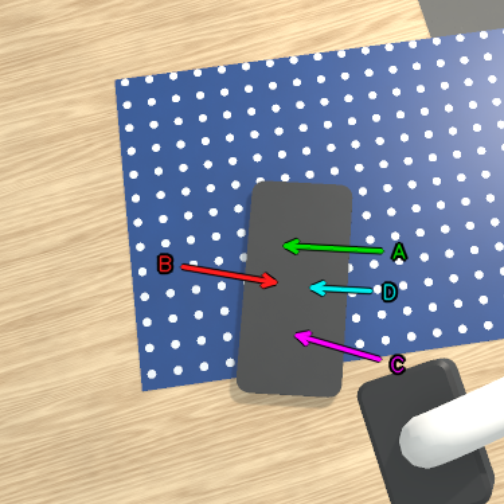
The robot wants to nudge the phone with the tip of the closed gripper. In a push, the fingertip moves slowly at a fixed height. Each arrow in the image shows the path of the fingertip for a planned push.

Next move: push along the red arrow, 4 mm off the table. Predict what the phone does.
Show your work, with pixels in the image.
The push goes from (182, 266) to (274, 282).
In the image, it goes mostly right.
The center of mass is at (296, 286).
The push's line passes through the center of mass.
Pushing right, through the center of mass, slides it with almost no turn.
Answer: It slides along with almost no turn.
